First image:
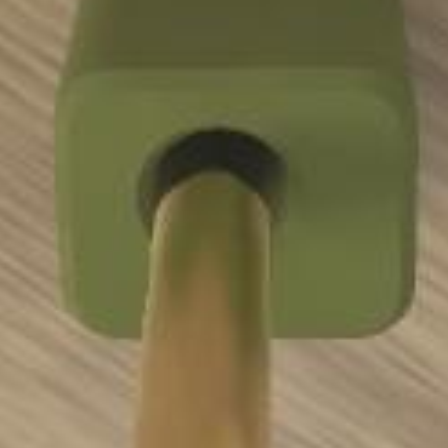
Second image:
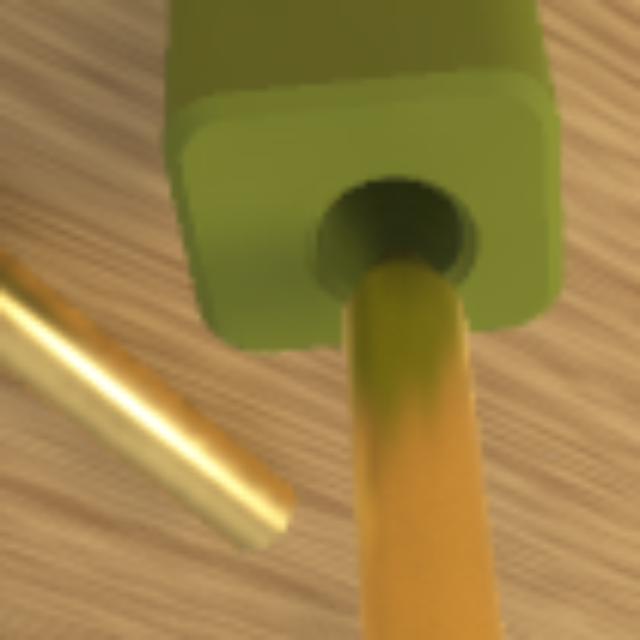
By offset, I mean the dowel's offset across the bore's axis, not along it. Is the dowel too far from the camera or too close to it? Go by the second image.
Too far from the camera, by 2 mm.

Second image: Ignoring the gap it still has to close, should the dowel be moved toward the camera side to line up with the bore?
Yes

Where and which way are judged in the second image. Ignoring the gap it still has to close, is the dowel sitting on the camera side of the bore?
No
